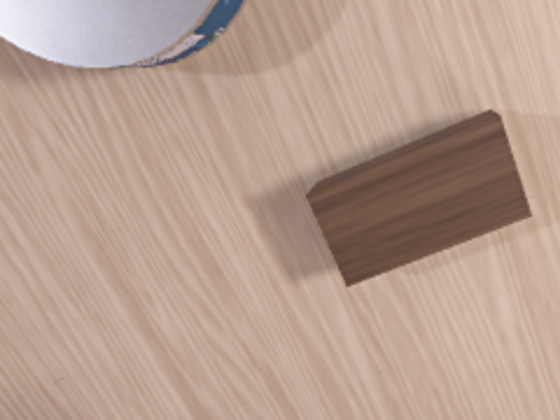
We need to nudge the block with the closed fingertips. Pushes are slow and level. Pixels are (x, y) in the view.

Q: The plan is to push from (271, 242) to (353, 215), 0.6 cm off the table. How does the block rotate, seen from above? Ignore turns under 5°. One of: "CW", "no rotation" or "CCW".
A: no rotation
